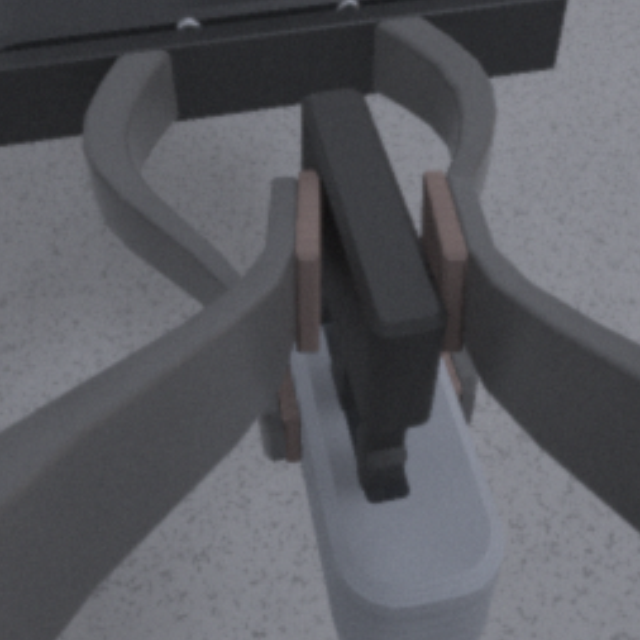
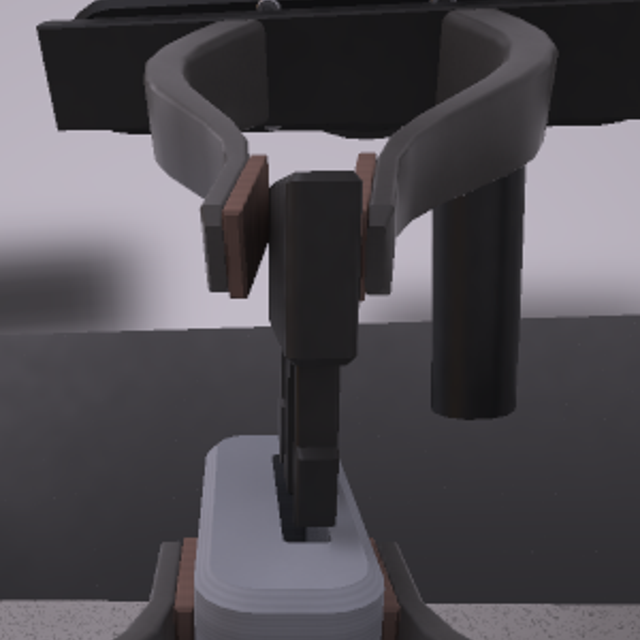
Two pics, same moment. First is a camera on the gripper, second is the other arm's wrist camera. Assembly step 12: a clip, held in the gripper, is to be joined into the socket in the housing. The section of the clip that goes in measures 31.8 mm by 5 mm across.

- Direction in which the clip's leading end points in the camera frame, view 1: [0.00, 0.74, 0.67]
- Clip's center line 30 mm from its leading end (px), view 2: (307, 261)
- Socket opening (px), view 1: (359, 389)
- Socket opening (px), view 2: (297, 492)
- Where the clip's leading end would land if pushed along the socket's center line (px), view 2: (304, 492)
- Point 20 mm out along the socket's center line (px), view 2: (301, 347)
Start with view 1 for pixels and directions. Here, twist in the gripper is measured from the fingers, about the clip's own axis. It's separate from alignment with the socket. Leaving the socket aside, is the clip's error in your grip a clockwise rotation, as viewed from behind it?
No
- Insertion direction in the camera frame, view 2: [0.00, 0.94, 0.34]
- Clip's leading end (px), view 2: (304, 487)
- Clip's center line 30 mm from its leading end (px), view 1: (363, 249)
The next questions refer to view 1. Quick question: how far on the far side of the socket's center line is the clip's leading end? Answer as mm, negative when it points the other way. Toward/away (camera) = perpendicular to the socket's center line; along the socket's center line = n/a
-0.5
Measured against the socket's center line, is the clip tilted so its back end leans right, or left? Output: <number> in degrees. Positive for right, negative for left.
1
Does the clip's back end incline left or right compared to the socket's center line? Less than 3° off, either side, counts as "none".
none
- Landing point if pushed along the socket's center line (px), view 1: (353, 391)
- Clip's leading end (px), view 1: (353, 389)
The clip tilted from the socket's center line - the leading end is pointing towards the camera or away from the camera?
Away
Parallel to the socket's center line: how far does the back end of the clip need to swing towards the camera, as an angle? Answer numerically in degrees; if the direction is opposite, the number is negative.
-2
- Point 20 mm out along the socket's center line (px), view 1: (362, 298)
